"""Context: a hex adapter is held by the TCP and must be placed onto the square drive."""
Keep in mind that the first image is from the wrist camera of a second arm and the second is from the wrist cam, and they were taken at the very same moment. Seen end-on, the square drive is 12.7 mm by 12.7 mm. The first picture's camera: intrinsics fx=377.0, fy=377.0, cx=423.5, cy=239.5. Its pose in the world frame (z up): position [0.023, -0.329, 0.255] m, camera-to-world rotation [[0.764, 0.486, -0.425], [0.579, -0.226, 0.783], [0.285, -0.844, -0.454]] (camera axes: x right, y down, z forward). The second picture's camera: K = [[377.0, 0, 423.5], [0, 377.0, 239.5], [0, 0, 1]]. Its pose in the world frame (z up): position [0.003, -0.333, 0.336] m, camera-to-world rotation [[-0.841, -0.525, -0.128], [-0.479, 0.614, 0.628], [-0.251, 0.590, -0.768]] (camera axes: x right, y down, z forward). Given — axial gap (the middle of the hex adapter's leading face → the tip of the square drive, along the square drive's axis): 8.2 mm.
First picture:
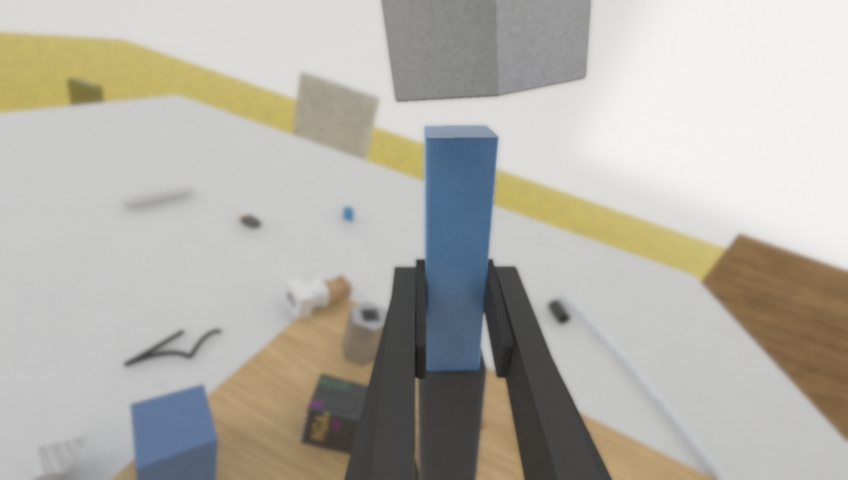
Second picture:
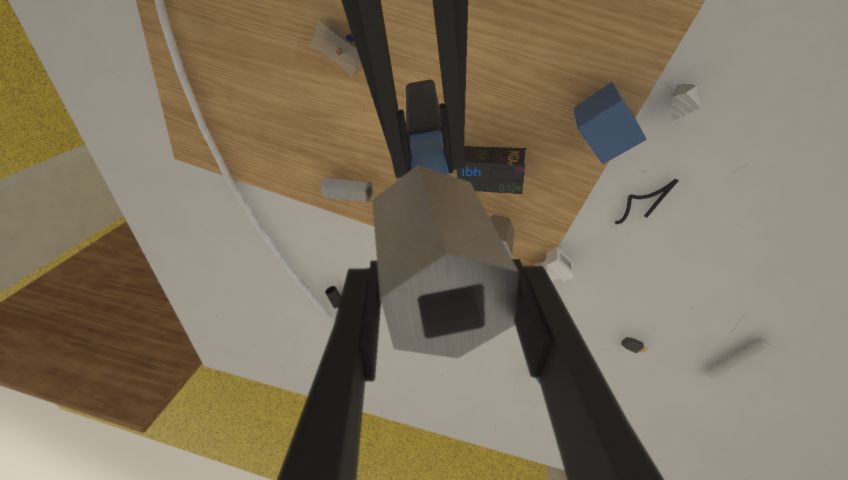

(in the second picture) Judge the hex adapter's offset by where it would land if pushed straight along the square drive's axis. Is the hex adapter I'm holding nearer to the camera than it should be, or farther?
It's nearer than it should be.

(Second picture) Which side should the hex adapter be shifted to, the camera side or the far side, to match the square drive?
The far side, 7 mm.

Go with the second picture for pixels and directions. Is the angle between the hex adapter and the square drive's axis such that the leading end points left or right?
left

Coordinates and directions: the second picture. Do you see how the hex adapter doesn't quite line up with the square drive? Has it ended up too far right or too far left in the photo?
It's ended up too far left.

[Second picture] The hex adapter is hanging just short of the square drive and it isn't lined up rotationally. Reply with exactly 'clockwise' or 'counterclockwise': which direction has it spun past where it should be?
clockwise

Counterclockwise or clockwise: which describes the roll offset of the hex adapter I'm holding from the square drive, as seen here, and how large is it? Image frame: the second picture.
Clockwise, 2°.
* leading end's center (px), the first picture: [482, 86]
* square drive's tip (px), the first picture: [458, 130]
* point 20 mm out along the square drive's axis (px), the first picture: [463, 4]
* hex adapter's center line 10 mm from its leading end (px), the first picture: [479, 13]
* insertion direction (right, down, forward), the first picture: [0.00, 0.90, 0.44]
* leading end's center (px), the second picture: [424, 214]
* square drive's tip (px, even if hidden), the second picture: [435, 218]
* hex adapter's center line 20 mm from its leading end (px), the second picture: [437, 259]
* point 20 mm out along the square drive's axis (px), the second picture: [440, 260]
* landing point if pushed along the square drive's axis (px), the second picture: [423, 199]
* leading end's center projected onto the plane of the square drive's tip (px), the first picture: [479, 138]
